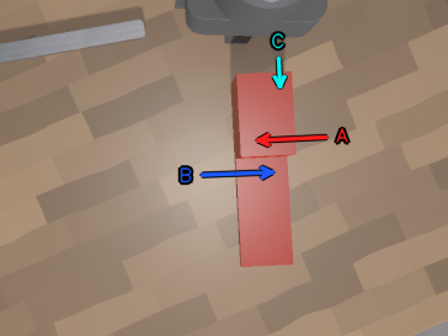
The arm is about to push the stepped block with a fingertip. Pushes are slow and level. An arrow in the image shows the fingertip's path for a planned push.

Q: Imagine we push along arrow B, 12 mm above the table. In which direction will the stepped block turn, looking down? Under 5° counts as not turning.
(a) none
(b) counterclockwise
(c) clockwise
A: b
